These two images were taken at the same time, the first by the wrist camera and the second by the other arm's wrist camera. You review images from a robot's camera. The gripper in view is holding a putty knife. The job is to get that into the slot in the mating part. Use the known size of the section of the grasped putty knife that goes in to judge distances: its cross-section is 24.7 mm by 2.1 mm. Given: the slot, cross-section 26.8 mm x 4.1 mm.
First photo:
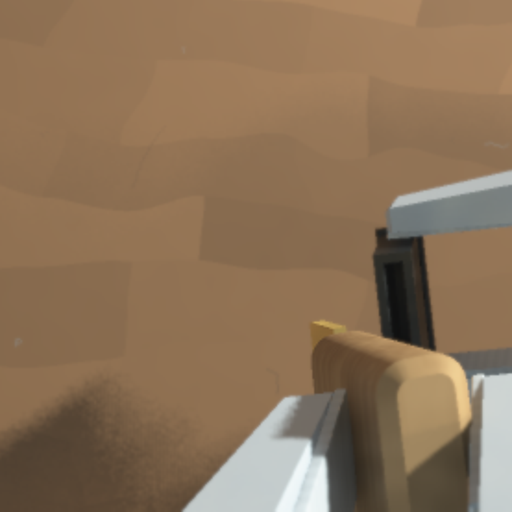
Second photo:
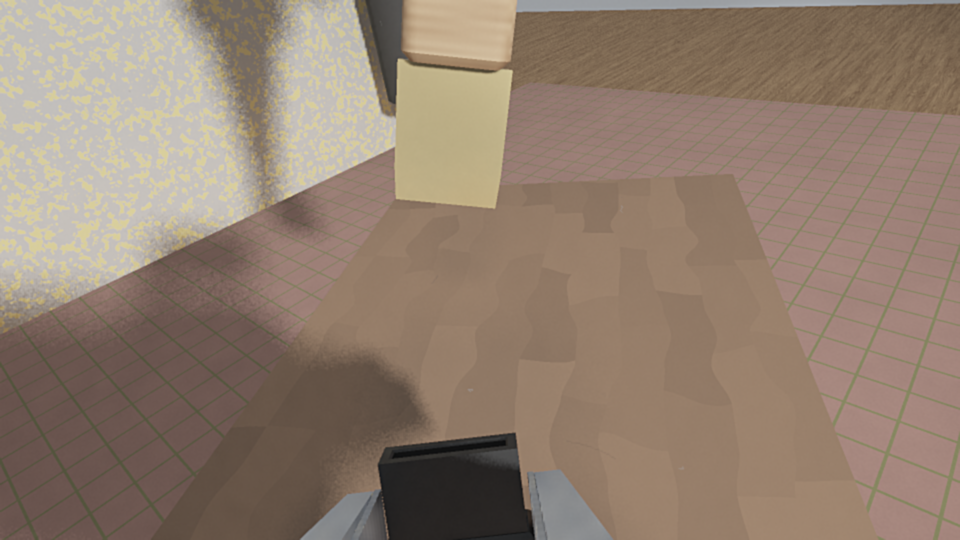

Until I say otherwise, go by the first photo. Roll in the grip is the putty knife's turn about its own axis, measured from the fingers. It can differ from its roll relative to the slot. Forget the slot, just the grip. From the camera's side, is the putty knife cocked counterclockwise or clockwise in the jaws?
counterclockwise
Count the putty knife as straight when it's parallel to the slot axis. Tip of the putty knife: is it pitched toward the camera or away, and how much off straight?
Away, 20°
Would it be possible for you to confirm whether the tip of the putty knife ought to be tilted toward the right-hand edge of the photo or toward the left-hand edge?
It ought to be tilted toward the right-hand edge.
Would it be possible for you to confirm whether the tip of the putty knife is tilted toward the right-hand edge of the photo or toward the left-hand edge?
It is tilted toward the left-hand edge.
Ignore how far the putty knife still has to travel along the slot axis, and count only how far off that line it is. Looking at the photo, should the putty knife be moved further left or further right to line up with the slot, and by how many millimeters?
Further right, 11.3 mm
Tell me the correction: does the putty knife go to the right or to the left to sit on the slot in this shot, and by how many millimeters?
To the right, 11.3 millimeters
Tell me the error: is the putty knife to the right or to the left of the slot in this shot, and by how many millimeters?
To the left, 11.3 millimeters
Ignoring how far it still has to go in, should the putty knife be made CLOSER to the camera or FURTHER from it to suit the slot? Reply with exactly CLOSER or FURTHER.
FURTHER
